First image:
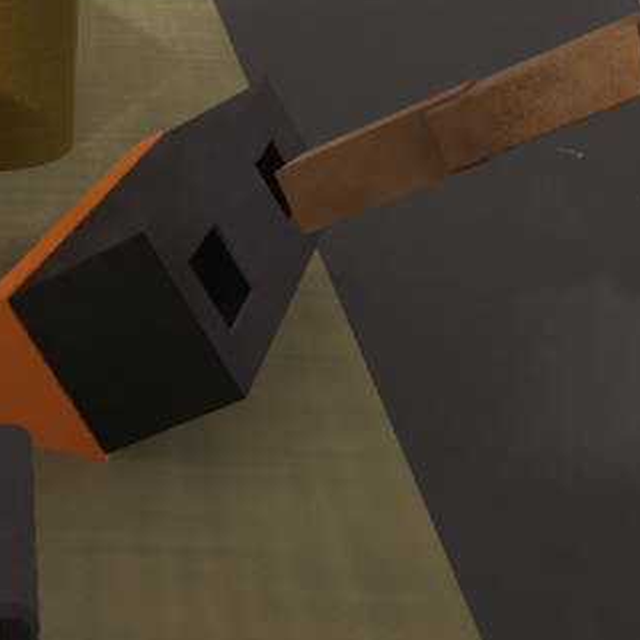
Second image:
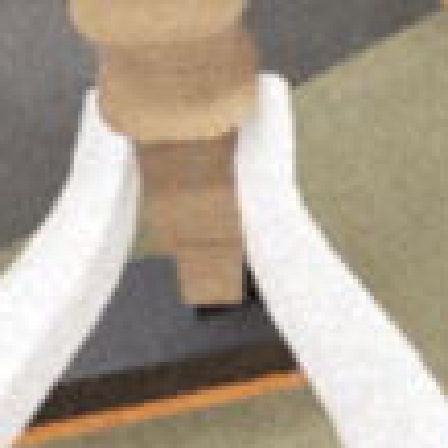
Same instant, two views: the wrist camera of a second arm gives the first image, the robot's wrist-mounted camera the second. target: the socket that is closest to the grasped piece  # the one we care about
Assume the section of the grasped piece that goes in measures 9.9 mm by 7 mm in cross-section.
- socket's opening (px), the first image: x=224, y=276
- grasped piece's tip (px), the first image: x=300, y=194
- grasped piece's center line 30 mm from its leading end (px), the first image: x=593, y=71
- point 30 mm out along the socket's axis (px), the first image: x=488, y=154
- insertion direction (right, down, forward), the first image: [-0.77, 0.40, 0.49]
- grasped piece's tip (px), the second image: x=214, y=285
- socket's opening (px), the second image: x=225, y=290
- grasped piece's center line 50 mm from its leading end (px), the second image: x=184, y=115
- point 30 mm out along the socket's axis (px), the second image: x=208, y=210
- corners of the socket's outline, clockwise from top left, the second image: x=192, y=275, x=251, y=262, x=259, y=305, x=198, y=318
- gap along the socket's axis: 11.5 mm
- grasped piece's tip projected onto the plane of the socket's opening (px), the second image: x=221, y=313
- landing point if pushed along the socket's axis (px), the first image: x=207, y=239
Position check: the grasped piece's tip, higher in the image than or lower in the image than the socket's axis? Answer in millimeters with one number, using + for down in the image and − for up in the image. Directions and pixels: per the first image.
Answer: -4.4
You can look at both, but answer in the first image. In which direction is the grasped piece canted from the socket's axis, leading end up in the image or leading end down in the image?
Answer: up
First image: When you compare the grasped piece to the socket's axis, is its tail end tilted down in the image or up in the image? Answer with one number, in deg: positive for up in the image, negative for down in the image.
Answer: -3
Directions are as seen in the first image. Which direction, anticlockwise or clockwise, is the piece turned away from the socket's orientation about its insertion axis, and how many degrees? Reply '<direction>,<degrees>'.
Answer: clockwise,9
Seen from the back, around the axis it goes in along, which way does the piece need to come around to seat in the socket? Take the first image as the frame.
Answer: Counterclockwise
